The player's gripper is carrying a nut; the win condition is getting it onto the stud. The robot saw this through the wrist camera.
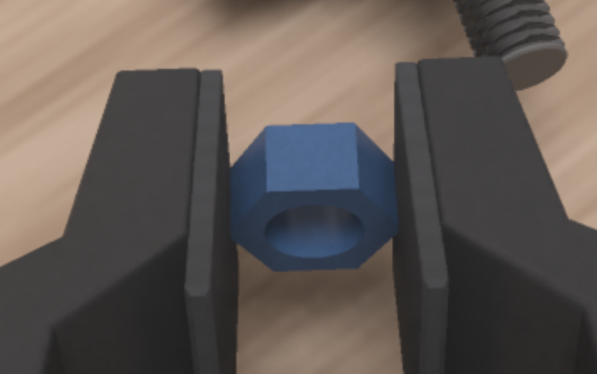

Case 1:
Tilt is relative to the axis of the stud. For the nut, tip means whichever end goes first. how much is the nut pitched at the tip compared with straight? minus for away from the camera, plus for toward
-13°

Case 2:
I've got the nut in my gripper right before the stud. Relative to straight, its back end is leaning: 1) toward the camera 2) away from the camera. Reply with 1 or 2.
1

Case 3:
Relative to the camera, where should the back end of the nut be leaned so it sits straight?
Away from the camera

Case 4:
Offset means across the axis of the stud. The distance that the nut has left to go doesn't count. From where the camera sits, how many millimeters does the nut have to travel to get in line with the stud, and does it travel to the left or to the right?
20.4 mm, to the right

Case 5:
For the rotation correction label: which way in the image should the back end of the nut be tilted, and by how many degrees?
Right, 11°

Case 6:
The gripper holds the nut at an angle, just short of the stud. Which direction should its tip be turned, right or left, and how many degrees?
Left, 11 degrees
